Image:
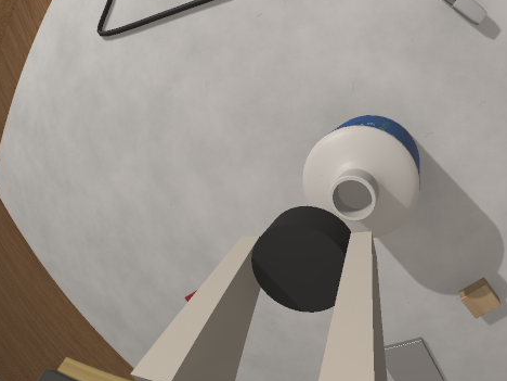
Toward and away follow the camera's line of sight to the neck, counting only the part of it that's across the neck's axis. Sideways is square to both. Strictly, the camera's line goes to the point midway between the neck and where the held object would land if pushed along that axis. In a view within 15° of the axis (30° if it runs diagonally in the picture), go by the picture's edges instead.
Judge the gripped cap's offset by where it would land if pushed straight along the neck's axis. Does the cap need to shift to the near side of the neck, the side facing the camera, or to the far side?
far

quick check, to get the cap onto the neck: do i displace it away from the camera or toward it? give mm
away from the camera, 10.5 mm

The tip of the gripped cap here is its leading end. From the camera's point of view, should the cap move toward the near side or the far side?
Toward the far side.
